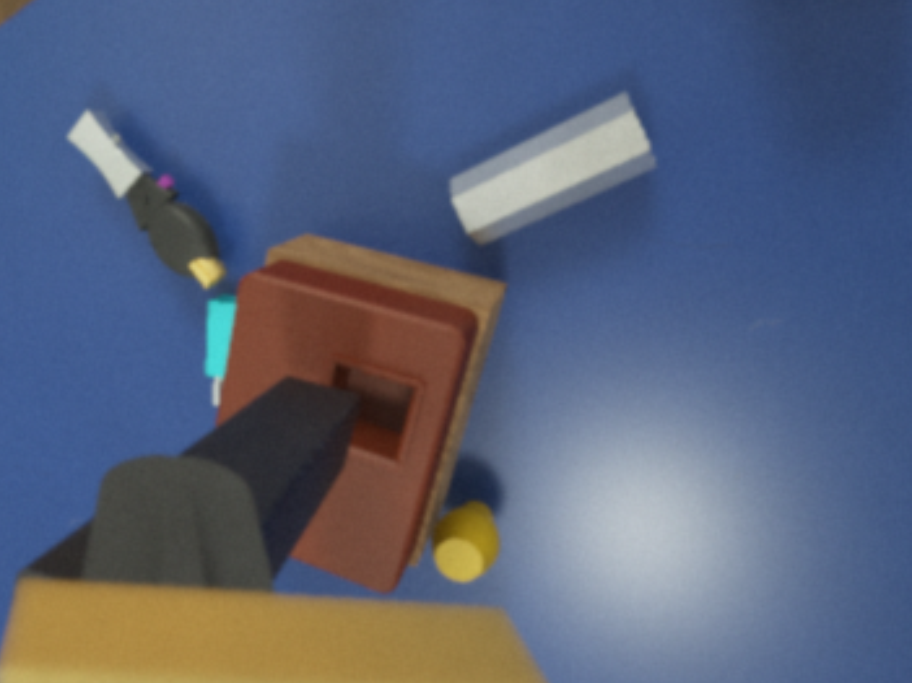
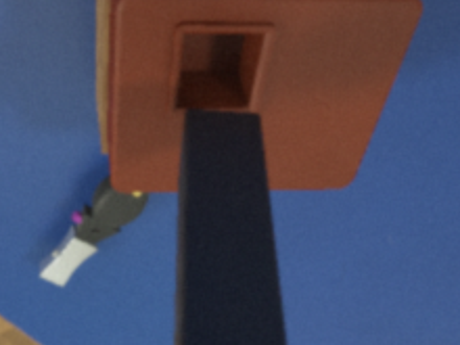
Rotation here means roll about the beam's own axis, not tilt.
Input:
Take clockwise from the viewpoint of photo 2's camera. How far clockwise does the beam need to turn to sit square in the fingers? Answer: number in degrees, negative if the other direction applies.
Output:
-2
